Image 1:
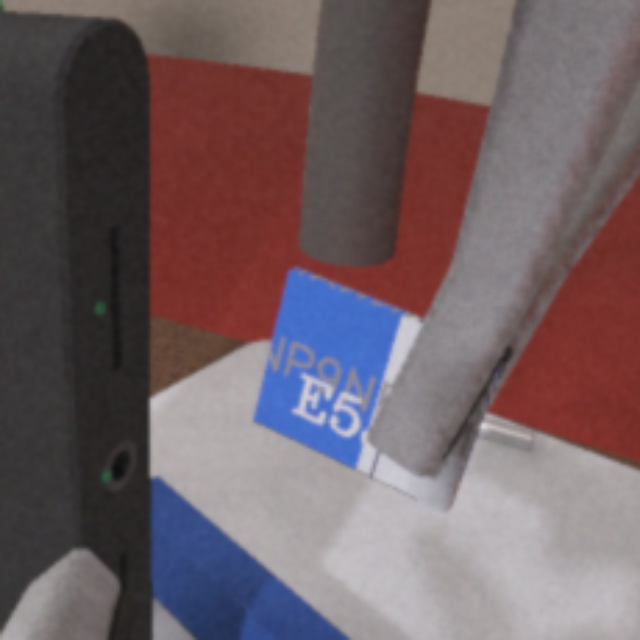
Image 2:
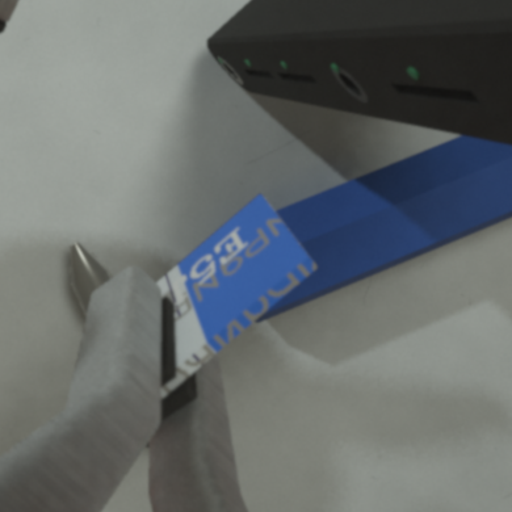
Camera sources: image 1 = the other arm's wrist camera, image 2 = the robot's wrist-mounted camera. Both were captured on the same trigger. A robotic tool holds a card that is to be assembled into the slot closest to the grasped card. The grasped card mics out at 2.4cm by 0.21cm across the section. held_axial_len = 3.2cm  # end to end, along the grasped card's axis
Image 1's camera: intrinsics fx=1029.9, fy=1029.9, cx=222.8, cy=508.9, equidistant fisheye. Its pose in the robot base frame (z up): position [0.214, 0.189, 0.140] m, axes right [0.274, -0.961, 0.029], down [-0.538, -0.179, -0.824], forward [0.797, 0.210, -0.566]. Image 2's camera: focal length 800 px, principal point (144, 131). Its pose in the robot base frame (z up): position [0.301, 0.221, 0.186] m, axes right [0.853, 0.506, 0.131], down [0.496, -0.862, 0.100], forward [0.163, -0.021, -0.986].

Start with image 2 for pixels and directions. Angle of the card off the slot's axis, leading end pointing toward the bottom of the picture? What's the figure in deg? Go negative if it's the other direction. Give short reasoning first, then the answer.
Leading end at (286, 226)
20 mm back along its center line: (182, 315)
If it were straight, that would be at (184, 320)
The difference has a component of 5.5 px toward the top of the picture
At about 7.04 px/mm, that's 5.5 / 7.04 = 0.8 mm
Its rear end leans asin(0.8 / 20) = 2° that way, so its leading end points toward the bottom of the picture
Final answer: 2
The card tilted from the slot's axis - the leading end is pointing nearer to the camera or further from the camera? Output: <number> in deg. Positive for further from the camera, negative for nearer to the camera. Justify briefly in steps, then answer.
If it were straight, the card would be seen about 85° from end-on
It's seen about 92° from end-on
Its rear end leans 92 - 85 = 7° further from the camera, so its leading end points nearer to the camera
Final answer: -7
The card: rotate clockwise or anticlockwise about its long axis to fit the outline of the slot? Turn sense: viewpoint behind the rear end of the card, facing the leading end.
anticlockwise
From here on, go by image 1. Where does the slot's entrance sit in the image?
(116, 299)
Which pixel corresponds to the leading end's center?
(273, 345)
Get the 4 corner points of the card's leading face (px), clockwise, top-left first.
(288, 269), (296, 267), (259, 416), (252, 420)
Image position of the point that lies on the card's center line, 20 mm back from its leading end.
(397, 400)
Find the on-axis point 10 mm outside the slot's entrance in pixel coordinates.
(168, 314)
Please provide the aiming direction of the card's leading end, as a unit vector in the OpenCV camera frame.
[-0.83, -0.43, 0.36]
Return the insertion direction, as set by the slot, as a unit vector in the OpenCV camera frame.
[-0.83, -0.33, 0.44]
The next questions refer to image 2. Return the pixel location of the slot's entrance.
(431, 93)
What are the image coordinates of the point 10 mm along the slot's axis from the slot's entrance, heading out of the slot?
(381, 139)
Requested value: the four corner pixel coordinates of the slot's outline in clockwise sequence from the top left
(389, 83), (471, 90), (482, 105), (399, 94)
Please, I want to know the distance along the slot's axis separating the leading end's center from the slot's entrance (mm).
28.6 mm
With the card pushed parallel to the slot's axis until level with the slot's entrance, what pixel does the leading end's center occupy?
(431, 92)
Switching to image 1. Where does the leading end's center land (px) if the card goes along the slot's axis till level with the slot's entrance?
(116, 299)
